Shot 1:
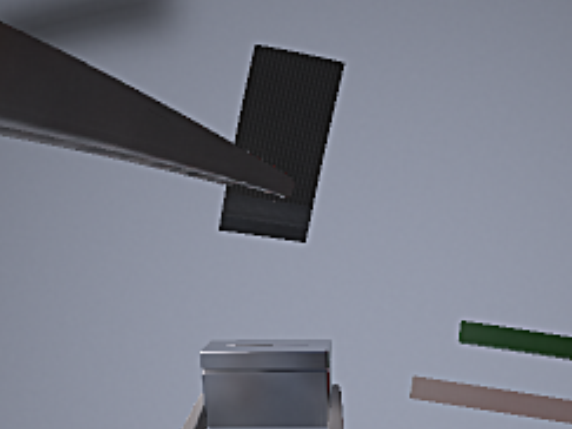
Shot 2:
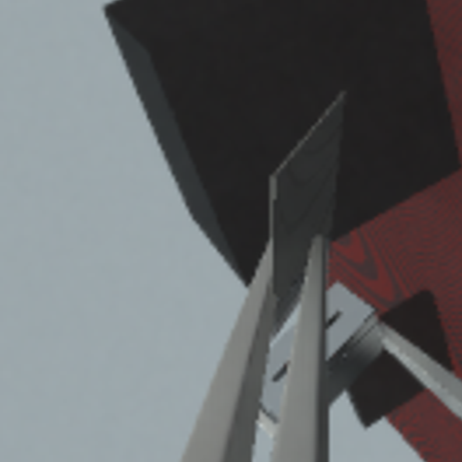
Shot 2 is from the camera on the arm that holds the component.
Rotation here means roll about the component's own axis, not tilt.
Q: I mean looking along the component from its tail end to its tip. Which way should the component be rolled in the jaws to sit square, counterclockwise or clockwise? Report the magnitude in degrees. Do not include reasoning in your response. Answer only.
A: 25.3 degrees counterclockwise
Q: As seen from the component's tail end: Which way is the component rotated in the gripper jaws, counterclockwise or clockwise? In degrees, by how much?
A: 25.3 degrees clockwise
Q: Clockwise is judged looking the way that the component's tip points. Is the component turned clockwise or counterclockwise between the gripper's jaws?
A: clockwise
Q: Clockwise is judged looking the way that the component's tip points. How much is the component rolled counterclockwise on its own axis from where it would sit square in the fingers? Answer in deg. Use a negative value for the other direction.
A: -25.3
